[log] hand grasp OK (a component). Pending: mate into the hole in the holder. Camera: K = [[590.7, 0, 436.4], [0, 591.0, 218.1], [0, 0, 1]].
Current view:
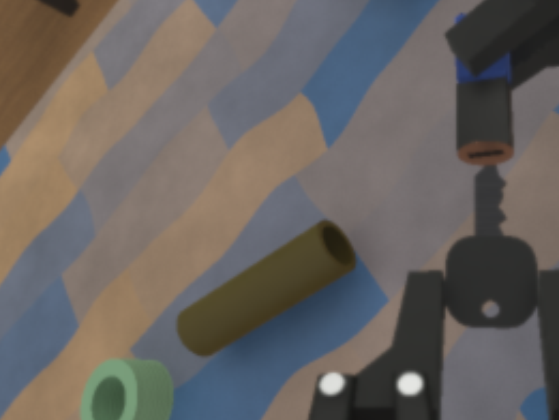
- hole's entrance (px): x=485, y=153
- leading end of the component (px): x=491, y=166
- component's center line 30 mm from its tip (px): x=490, y=285
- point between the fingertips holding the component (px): x=490, y=285
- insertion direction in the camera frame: [0.00, -0.94, 0.33]
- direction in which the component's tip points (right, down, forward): [0.03, -0.97, 0.23]
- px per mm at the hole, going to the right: 4.0
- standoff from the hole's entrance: 2.9 mm
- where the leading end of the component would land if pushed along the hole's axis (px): x=491, y=155
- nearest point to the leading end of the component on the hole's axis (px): x=486, y=164
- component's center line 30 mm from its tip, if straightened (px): x=495, y=283

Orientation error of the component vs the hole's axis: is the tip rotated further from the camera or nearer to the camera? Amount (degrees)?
nearer, 5.5 degrees

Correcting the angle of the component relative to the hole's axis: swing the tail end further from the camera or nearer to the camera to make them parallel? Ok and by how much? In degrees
nearer, 5.5 degrees

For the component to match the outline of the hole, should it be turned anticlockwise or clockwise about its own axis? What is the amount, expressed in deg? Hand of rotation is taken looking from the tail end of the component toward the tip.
Unclear from this view: somewhere between 8.0 degrees clockwise and 22.0 degrees anticlockwise. A closer look or another angle would help.

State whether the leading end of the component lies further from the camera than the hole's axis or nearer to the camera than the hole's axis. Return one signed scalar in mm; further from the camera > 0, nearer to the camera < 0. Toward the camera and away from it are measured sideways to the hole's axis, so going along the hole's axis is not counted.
1.1

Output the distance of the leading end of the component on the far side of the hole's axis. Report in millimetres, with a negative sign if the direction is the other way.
1.1

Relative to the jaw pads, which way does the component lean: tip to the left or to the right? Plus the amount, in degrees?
right, 1.3 degrees

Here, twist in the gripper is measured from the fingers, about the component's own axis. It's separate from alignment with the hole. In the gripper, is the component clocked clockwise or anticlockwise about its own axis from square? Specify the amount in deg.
Hard to tell from this view: somewhere between 22.0 degrees clockwise and 9.0 degrees anticlockwise. I'd look again from closer, or from another side.
